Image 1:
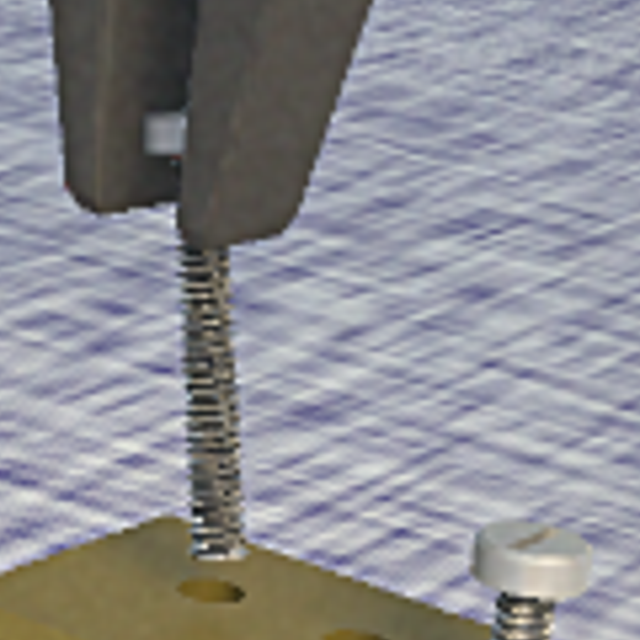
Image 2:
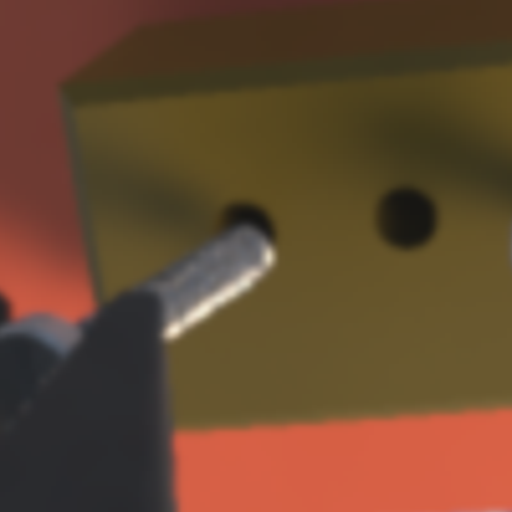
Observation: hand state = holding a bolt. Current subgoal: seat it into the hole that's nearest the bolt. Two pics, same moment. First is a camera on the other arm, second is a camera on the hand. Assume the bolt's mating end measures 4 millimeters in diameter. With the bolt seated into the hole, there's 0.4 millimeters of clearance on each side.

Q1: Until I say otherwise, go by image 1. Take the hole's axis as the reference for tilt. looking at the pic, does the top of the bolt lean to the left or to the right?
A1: left
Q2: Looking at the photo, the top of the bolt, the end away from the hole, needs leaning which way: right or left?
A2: right
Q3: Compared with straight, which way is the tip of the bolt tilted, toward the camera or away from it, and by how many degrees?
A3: Toward the camera, 10°
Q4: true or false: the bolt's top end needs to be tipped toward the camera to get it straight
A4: true
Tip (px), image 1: [218, 556]
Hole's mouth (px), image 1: [211, 591]
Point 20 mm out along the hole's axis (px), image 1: [244, 310]
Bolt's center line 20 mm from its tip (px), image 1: [205, 262]
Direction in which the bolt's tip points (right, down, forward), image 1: [0.05, 1.00, 0.07]
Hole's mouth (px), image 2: [243, 232]
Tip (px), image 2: [246, 252]
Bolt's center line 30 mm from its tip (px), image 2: [30, 388]
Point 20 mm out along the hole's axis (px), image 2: [182, 325]
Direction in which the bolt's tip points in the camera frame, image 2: [0.23, -0.21, 0.95]
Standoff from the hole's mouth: 2.9 mm
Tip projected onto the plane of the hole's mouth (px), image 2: [254, 240]
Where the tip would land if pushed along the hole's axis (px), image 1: [214, 596]
